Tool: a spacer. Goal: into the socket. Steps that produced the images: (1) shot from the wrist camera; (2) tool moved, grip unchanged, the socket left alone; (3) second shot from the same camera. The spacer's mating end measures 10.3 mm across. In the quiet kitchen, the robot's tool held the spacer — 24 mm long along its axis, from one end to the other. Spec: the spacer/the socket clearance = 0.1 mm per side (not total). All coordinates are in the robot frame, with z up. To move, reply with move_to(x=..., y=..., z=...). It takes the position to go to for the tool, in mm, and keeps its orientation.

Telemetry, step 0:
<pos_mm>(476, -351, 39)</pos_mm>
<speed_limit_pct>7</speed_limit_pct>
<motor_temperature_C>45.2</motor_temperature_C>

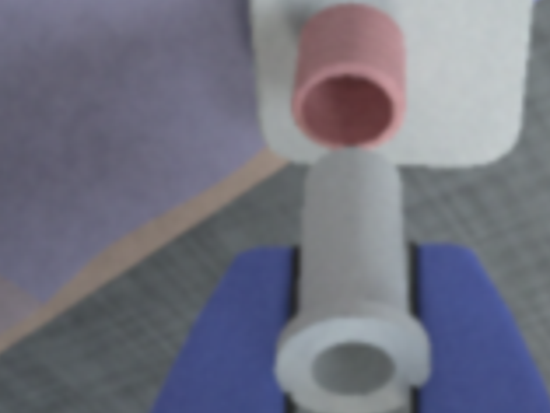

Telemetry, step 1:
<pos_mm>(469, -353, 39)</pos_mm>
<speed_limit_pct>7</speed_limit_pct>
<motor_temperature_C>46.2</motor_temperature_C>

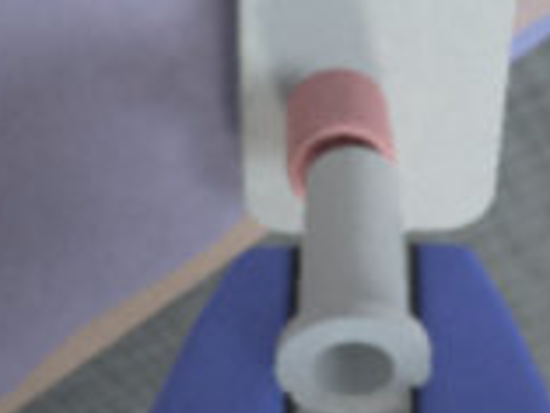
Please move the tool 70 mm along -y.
move_to(x=469, y=-423, z=39)

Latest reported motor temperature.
46.2 C
